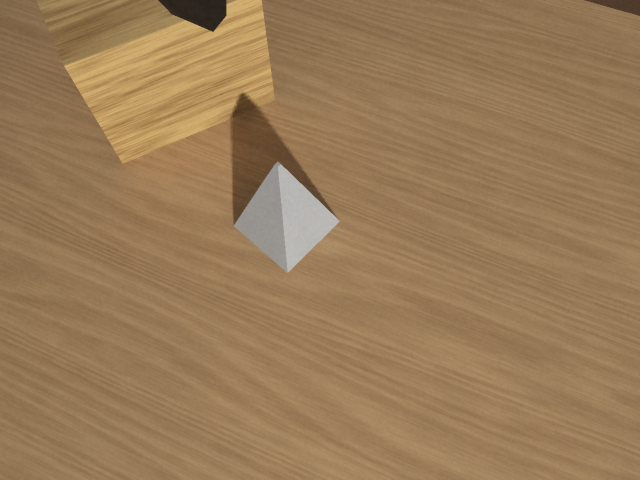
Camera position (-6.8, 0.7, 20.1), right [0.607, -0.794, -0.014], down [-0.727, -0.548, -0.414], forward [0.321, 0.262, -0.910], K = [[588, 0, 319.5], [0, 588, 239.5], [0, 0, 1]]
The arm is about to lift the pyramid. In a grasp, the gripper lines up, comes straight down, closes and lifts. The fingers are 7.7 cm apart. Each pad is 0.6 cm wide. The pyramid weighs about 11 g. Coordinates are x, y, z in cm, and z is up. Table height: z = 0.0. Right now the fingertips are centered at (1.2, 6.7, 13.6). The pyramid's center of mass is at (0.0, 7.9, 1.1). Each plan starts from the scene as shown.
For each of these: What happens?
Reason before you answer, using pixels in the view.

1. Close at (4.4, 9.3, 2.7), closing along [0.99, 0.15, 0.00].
Open fingertips: (273, 164) and (372, 16)
Their height above the table: 2.7 cm
Way in: a finger hits the pyramid at (275, 172).
Answer: A finger hits the pyramid on the way in.

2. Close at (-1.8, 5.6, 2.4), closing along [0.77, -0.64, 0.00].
Open fingertips: (182, 294) and (415, 244)
Their height above the table: 2.4 cm
Way in: clear.
Between the pads: nothing. They close 1.7 cm to the side of it.
Answer: The fingers miss it, and close on air.

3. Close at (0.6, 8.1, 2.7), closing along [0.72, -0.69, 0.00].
Open fingertips: (173, 188) and (396, 157)
Their height above the table: 2.7 cm
Way in: clear.
The fingers overlap it by 1.1 cm from their tips.
They meet a corner or a slope.
That's too steep for friction to hold.
Answer: It slips out as the fingers close.

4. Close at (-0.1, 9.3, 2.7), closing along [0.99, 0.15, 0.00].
Open fingertips: (183, 260) and (301, 89)
Their height above the table: 2.7 cm
Way in: clear.
Between the pads: nothing. They close 0.5 cm to the side of it.
Answer: The fingers miss it, and close on air.

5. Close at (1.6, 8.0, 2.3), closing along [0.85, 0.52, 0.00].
Open fingertips: (294, 261) and (319, 75)
Their height above the table: 2.3 cm
Way in: clear.
The fingers overlap it by 1.1 cm from their tips.
They meet a corner or a slope.
That's too steep for friction to hold.
Answer: It slips out as the fingers close.

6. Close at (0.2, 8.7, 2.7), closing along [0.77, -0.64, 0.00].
Open fingertips: (153, 194) and (373, 150)
Their height above the table: 2.7 cm
Way in: clear.
The fingers overlap it by 0.7 cm from their tips.
They meet a corner or a slope.
That's too steep for friction to hold.
Answer: It slips out as the fingers close.

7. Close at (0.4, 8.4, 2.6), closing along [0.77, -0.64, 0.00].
Open fingertips: (164, 197) and (383, 153)
Their height above the table: 2.6 cm
Way in: clear.
The fingers overlap it by 1.1 cm from their tips.
They meet a corner or a slope.
That's too steep for friction to hold.
Answer: It slips out as the fingers close.
